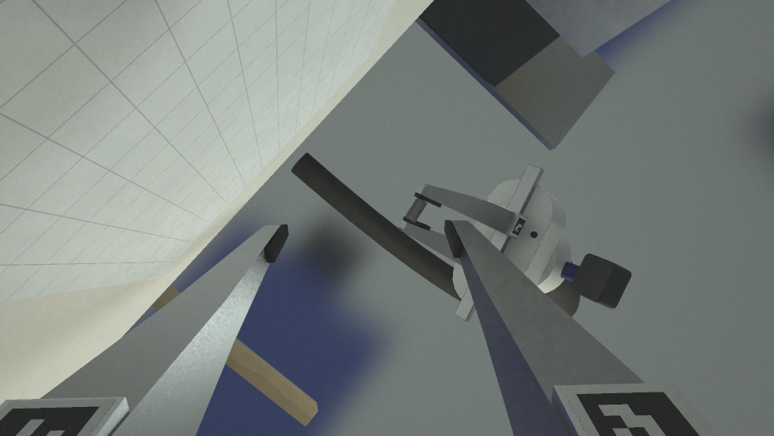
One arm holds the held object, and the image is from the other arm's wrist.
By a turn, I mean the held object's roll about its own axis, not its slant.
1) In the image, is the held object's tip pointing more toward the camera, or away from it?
toward

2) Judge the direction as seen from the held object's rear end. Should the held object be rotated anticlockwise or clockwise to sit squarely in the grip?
clockwise

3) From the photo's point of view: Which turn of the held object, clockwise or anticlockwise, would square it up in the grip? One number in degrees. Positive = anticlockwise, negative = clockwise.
7

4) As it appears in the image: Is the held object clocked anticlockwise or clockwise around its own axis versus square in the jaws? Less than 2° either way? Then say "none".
clockwise

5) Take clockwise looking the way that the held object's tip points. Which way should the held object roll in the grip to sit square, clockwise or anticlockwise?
clockwise
